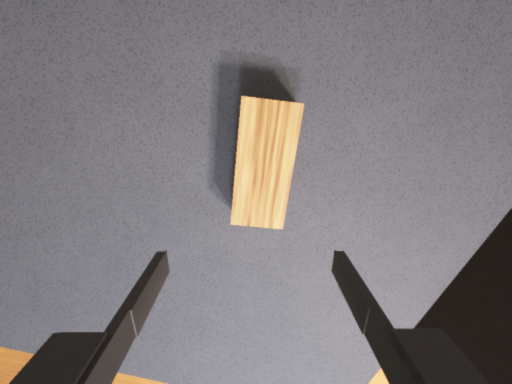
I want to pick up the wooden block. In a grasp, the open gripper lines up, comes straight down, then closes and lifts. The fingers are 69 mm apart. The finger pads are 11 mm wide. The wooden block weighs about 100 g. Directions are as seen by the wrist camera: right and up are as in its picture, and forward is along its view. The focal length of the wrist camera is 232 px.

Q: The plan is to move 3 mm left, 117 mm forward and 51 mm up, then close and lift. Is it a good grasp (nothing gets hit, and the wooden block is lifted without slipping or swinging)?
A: No.

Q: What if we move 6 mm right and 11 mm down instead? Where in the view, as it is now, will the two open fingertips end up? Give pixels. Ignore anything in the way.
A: (182, 288) and (346, 287)

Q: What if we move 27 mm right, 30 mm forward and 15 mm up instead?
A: (239, 217) and (364, 217)

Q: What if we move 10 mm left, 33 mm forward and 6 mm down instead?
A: (173, 254) and (296, 253)

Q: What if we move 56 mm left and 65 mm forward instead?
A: (123, 233) and (222, 233)
